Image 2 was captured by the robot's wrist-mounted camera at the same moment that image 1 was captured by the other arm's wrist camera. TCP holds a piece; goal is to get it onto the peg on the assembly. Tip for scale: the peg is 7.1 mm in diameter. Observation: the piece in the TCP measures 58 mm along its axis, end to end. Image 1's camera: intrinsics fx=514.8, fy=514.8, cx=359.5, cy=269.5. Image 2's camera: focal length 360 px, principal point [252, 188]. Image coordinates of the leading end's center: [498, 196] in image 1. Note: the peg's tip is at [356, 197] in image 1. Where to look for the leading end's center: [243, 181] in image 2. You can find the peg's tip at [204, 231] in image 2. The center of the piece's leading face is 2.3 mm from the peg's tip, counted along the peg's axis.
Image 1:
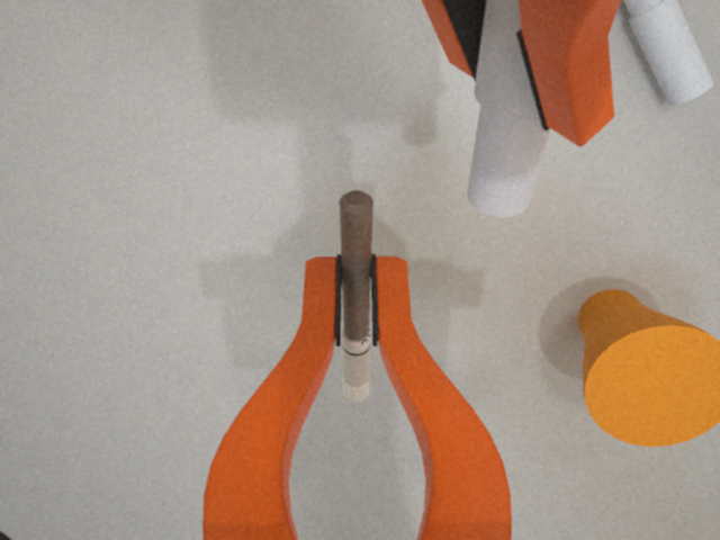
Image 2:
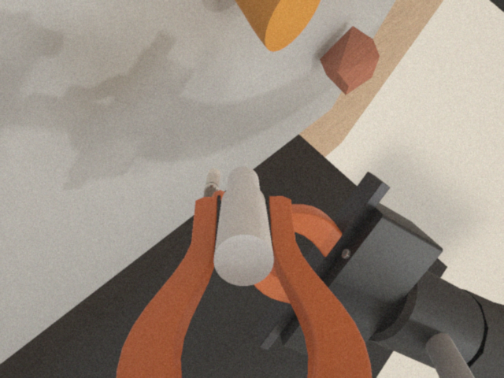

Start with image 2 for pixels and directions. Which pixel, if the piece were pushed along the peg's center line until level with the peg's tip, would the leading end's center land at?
[242, 179]

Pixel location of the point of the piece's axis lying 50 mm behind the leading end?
[243, 244]

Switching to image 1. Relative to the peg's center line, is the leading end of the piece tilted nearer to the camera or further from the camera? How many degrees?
Further, 0.6 degrees

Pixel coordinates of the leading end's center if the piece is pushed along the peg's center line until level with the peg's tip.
[496, 205]

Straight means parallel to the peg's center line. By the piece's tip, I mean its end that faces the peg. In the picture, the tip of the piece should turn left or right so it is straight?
left

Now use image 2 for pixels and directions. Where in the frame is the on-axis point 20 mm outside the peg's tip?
[200, 254]

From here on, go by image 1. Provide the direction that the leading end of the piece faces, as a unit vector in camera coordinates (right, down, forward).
[0.04, 0.65, 0.76]

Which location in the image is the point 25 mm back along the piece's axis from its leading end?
[523, 80]
